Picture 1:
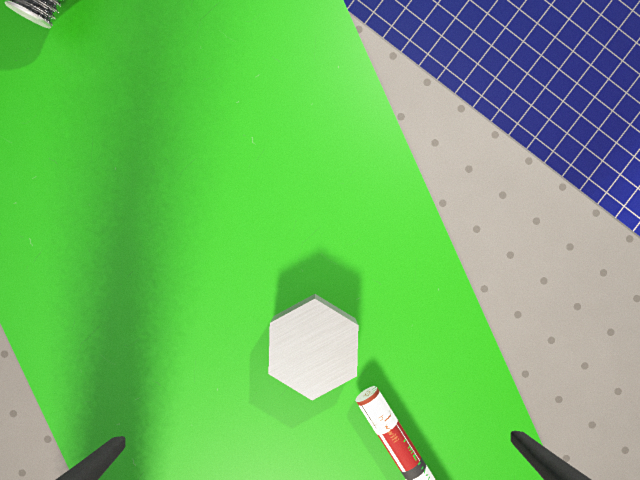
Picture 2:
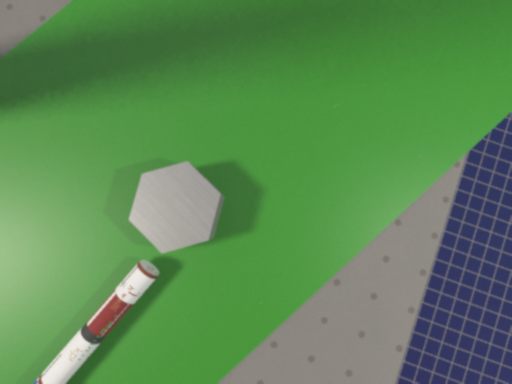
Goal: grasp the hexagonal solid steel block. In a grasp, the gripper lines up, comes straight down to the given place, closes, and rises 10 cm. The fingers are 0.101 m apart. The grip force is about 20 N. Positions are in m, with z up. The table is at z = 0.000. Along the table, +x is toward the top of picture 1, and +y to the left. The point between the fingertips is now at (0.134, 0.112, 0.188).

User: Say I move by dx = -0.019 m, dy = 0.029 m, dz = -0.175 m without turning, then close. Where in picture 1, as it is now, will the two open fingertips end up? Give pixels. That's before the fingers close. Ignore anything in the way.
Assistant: (188, 349) and (351, 347)

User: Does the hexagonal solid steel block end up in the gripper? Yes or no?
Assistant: No
